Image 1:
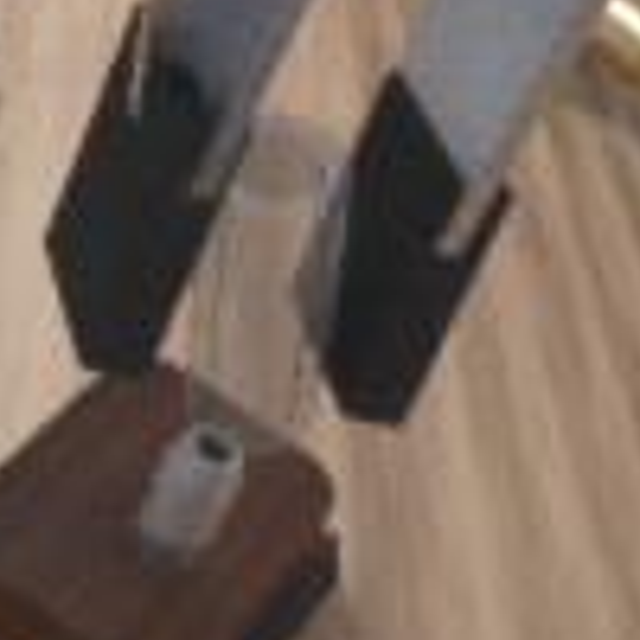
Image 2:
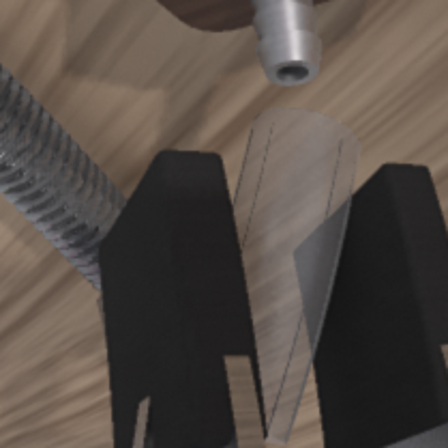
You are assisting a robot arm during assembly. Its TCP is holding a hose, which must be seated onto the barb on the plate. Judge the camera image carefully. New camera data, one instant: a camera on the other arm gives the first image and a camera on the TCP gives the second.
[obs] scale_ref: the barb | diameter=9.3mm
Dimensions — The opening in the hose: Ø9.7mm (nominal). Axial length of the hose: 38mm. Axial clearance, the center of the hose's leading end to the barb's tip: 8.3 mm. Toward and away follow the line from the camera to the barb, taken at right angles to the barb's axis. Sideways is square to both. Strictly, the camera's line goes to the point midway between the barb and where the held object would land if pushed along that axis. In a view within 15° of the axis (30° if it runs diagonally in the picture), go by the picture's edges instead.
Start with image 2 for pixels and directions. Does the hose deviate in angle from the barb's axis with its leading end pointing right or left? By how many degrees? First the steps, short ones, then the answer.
Leading end at (306, 135)
20 mm back along its center line: (271, 282)
If it were straight, that would be at (316, 290)
The difference has a component of 43.9 px left
At about 7.88 px/mm, that's 43.9 / 7.88 = 5.6 mm
Its rear end leans asin(5.6 / 20) = 16° that way, so its leading end points right
Answer: Right, 16°
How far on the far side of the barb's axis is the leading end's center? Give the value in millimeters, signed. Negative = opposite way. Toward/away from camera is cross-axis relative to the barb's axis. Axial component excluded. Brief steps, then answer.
Image 2: leading end at (306, 135), barb at (292, 73)
Image 1: leading end at (251, 404), barb at (213, 448)
Let g be the gap along the axis, d the offset away from image 2's camera, and s the offset to the right in image 2
s ≈ 1.0 mm
In image 2 it looks 8.1 mm out along the axis: 0.9 g + 0.44 d = 8.1
In image 1 it looks 1.7 mm across the axis (right is positive): 0.85 d + 0.52 s = 1.7
Solving: g = 8.3 mm, d = 1.4 mm
Answer: 1.4
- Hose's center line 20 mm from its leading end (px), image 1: (264, 286)
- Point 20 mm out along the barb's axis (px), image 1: (272, 325)
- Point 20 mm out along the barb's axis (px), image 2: (305, 221)
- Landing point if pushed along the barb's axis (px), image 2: (300, 77)
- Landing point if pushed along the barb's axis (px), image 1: (228, 454)
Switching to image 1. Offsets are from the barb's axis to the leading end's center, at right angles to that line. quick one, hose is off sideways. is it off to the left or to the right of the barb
to the right
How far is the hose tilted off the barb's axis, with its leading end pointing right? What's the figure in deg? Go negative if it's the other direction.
12
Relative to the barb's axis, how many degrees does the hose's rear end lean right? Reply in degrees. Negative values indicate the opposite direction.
-12
